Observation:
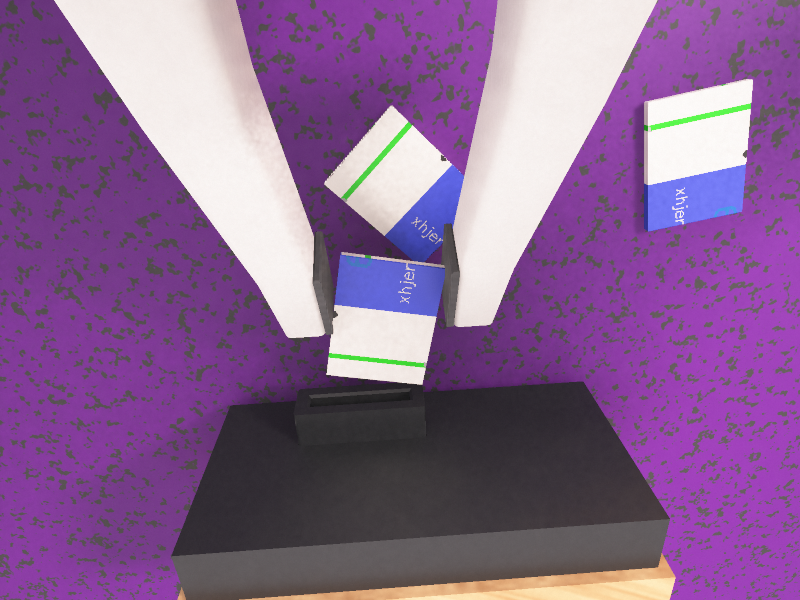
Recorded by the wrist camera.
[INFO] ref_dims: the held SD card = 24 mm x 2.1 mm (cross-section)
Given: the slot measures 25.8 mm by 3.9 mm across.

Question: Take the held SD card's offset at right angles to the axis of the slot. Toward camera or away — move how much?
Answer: 1.8 mm away from the camera.
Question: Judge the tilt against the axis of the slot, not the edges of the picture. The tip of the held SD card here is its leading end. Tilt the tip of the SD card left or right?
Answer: Right
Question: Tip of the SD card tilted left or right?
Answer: Left
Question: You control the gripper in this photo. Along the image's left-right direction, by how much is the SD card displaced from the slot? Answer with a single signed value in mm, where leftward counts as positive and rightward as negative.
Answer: -4.2 mm
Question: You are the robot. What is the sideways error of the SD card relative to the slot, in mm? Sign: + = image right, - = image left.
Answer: +4.2 mm
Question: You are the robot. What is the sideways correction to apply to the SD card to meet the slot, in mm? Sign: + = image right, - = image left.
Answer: -4.2 mm
